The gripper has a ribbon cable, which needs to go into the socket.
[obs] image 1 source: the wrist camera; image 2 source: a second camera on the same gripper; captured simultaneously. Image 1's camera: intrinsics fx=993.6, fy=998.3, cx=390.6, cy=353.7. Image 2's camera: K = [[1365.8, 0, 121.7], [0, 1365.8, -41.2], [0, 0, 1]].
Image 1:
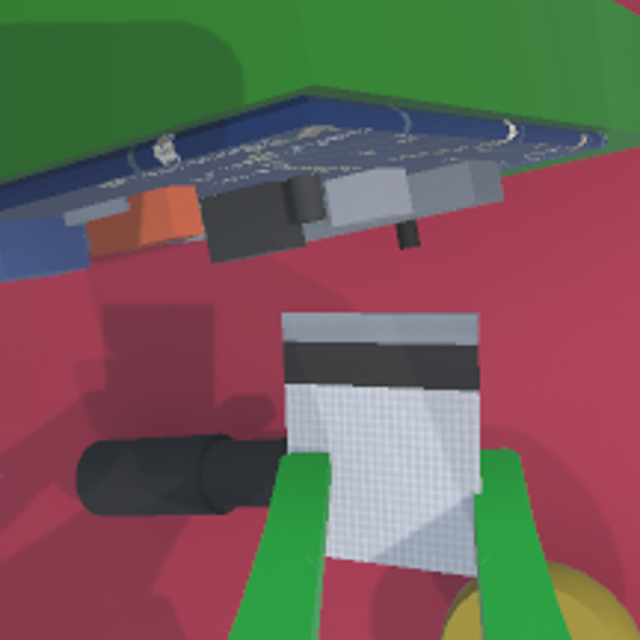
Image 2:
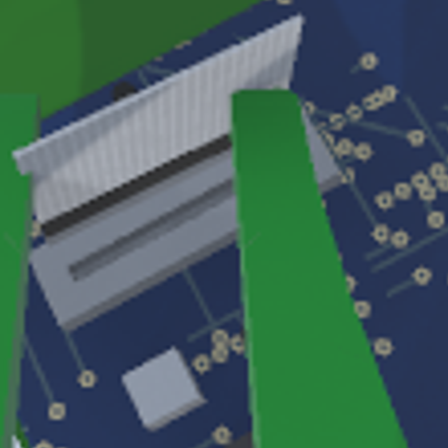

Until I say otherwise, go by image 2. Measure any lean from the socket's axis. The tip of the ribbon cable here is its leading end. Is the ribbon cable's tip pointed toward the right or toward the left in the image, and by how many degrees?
Toward the left, 9°
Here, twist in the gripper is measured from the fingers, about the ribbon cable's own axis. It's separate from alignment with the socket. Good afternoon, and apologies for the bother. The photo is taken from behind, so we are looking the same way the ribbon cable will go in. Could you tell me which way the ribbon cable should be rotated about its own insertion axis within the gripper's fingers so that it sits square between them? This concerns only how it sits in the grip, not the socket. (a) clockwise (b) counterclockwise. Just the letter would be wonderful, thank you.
a
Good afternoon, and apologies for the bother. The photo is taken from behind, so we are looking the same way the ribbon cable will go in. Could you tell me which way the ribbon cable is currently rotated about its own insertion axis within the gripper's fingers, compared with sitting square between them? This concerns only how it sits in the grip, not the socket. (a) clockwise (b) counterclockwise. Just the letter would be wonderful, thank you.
b
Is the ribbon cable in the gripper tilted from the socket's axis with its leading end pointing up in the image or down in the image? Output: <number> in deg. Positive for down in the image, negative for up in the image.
+1
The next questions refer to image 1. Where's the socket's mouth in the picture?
[357, 229]
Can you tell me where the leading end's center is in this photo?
[375, 313]
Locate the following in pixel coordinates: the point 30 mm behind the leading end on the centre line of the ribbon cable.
[381, 530]
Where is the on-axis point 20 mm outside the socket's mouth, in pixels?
[385, 376]
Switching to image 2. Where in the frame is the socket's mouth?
[181, 213]
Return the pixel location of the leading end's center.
[164, 186]
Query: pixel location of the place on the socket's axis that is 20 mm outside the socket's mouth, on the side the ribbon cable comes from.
[153, 169]
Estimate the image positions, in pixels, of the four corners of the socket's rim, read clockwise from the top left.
[67, 266], [288, 146], [296, 160], [74, 281]
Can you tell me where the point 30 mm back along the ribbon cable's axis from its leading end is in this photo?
[160, 101]
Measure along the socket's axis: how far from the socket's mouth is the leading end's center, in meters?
0.011 m
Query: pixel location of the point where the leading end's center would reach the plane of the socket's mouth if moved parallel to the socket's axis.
[179, 209]
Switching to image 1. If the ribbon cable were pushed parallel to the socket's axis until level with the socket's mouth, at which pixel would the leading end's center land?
[359, 229]
